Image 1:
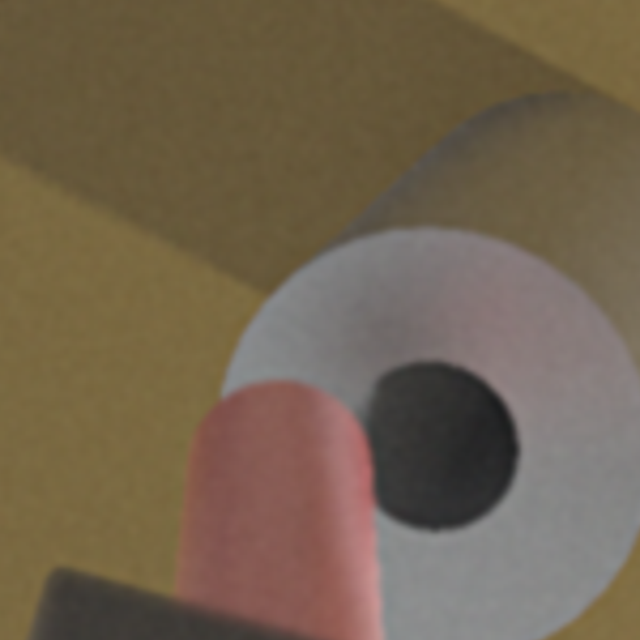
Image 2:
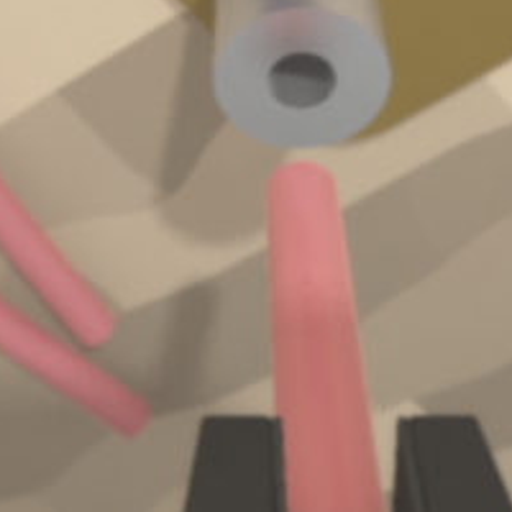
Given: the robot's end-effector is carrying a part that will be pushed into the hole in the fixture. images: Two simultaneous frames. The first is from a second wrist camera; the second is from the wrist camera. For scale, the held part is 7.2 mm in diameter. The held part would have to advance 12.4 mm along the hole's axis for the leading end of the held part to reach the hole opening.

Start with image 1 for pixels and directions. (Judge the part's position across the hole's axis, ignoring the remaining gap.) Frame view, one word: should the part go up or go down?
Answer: down

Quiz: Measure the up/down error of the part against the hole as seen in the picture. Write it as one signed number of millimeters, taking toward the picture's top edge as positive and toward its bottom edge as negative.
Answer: +1.8 mm

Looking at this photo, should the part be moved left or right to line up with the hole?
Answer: It should be moved right.

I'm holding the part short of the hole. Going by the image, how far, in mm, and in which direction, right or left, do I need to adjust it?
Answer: 4.2 mm, right

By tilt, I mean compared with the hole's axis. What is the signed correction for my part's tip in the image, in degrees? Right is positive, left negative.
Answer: 11°

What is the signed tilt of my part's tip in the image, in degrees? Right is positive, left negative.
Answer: -11°

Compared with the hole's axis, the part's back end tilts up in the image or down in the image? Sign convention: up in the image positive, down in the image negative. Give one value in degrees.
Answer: -4
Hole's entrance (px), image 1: (433, 446)
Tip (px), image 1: (278, 468)
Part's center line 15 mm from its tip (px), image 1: (276, 594)
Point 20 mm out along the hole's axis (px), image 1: (349, 566)
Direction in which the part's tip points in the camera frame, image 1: [0.00, -0.17, 0.99]
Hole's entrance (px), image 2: (301, 80)
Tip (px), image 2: (300, 193)
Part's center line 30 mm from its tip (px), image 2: (320, 399)
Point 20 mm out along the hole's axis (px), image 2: (310, 213)
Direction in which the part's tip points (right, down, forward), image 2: [0.00, -0.32, 0.95]
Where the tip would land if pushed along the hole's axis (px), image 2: (296, 114)
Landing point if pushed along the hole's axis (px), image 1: (335, 402)

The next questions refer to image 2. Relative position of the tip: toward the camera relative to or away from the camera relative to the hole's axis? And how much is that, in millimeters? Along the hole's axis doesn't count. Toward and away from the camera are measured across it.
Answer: Away, 4.5 mm
